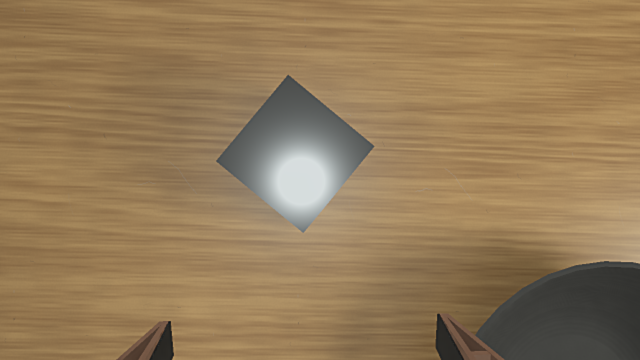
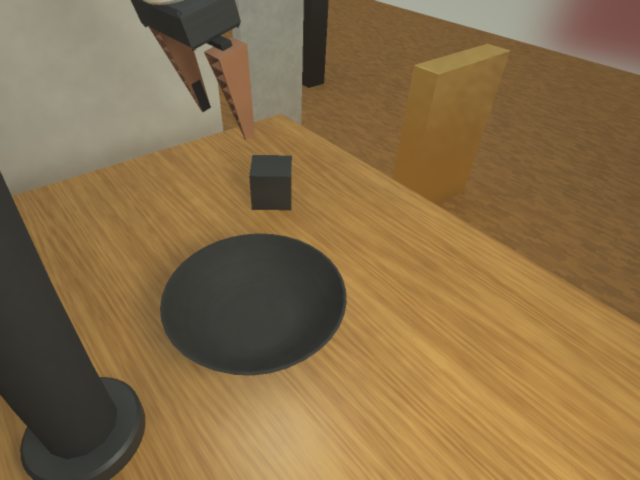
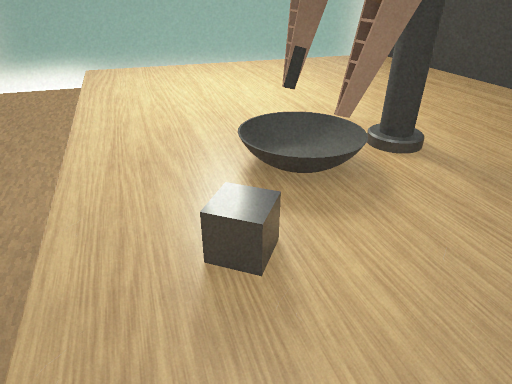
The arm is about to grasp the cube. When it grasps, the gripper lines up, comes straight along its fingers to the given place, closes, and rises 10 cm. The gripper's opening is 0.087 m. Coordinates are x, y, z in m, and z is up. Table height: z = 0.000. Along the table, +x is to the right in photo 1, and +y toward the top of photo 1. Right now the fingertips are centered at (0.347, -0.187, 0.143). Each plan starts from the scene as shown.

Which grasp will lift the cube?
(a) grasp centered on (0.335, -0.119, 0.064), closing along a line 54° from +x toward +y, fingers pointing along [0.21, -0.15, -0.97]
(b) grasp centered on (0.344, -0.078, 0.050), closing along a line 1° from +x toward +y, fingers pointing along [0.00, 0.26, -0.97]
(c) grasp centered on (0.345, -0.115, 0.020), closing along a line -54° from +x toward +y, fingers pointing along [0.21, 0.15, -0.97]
(c)
